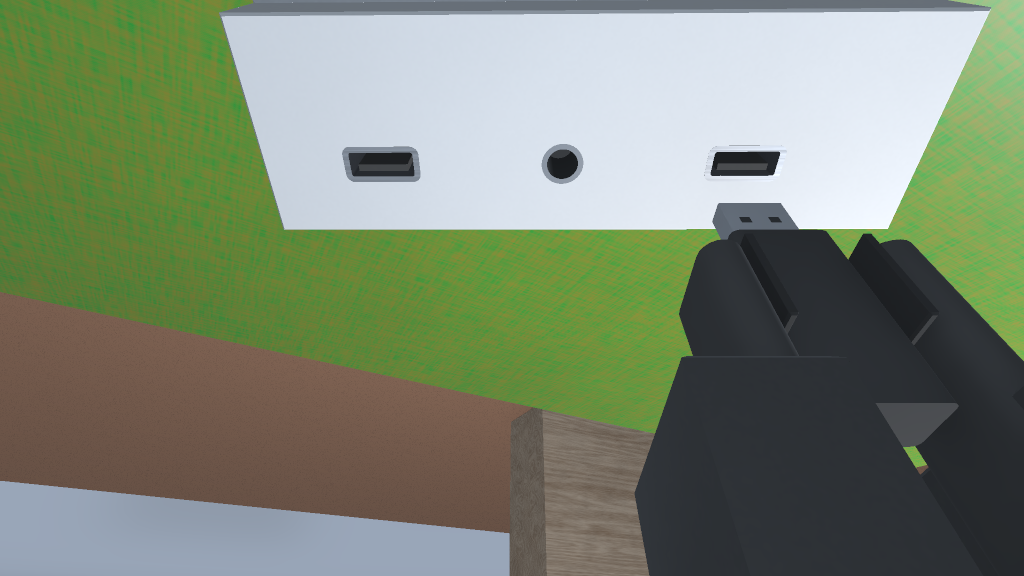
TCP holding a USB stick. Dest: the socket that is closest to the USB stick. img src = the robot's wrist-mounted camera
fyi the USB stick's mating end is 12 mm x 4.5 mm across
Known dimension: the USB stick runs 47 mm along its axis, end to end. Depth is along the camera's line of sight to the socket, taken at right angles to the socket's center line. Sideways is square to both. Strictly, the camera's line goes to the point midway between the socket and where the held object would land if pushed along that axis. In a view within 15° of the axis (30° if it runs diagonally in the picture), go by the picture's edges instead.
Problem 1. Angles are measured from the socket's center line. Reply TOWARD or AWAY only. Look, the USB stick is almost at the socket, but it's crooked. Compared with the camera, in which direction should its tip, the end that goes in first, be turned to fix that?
AWAY
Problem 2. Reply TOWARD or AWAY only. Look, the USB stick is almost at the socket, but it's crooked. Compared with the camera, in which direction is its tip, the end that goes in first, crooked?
TOWARD
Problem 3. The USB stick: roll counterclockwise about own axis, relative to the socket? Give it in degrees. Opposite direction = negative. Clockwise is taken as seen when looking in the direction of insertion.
-0.5
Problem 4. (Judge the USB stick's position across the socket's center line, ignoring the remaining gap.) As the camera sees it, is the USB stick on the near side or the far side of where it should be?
the far side
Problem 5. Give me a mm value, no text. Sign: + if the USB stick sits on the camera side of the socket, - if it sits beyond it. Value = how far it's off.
-5.4
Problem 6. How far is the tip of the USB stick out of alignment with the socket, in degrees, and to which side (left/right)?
5.0 degrees, right
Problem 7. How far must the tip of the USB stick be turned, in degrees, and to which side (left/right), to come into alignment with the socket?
5.0 degrees, left
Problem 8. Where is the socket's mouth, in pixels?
(744, 163)
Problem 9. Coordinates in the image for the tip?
(745, 212)
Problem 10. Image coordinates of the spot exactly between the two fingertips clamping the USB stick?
(785, 277)
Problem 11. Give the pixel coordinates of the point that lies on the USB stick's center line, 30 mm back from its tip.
(814, 326)
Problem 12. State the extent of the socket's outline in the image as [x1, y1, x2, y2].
[709, 151, 780, 175]
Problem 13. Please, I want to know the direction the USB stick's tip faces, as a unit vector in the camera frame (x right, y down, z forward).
[0.00, -0.68, 0.74]
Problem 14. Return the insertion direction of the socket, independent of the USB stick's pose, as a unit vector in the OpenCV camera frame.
[0.01, -0.57, 0.82]
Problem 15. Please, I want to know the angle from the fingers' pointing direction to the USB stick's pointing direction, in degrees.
0.0°
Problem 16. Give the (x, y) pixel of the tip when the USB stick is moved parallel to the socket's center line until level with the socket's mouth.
(736, 200)
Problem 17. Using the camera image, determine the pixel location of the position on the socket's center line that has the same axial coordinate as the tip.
(755, 174)
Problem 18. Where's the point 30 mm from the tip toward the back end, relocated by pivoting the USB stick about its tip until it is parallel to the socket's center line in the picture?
(821, 306)
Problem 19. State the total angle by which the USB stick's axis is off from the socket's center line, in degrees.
7.5°
